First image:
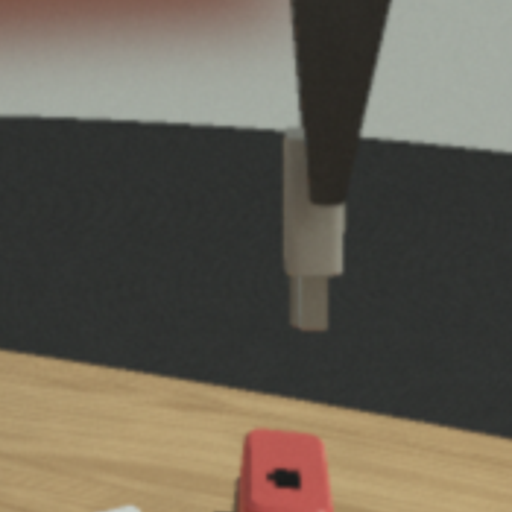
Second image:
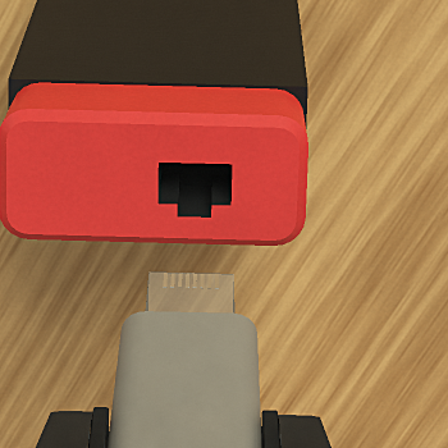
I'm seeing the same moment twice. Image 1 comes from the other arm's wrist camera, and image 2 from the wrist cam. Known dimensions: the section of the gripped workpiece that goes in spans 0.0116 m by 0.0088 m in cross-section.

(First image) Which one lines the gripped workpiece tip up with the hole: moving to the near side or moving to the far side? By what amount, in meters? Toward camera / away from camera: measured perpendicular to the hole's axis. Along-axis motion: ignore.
Far side, 0.0004 m
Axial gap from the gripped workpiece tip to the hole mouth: 0.0446 m
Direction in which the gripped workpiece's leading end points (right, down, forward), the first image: [0.02, 0.87, 0.50]
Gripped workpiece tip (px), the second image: [191, 292]
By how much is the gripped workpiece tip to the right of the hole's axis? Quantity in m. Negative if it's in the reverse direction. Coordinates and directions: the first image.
0.0009
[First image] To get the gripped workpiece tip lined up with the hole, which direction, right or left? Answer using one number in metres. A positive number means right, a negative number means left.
-0.0009
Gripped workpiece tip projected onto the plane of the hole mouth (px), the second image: [197, 179]
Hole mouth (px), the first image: [287, 478]
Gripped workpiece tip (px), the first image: [312, 322]
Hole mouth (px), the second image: [194, 184]
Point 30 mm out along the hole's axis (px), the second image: [190, 255]
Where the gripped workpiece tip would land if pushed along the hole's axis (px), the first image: [290, 479]
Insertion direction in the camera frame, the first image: [-0.10, 0.86, 0.49]
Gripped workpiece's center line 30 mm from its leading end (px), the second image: [185, 431]
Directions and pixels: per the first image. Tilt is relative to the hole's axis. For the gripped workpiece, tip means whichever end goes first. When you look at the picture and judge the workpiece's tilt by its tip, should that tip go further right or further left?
The tip should go further left.
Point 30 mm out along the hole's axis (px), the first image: [302, 375]
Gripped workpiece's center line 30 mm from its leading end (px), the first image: [313, 208]
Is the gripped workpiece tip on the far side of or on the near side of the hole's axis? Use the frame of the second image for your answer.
Near side
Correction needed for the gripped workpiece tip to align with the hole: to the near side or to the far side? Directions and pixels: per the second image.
Far side
